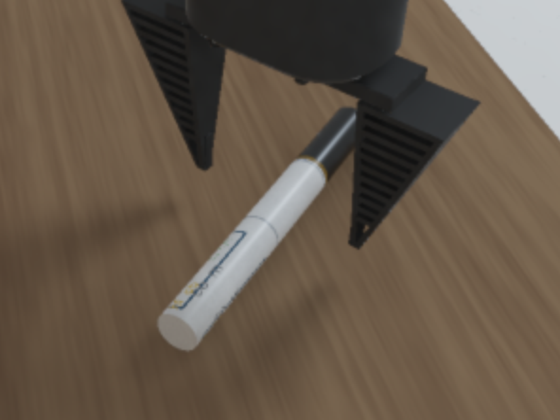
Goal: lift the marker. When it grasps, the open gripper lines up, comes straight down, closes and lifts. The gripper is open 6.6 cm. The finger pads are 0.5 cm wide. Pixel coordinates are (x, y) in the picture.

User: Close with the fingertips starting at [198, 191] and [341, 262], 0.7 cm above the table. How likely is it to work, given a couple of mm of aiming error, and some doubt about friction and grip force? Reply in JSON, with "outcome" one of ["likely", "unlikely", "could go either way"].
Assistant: {"outcome": "likely"}
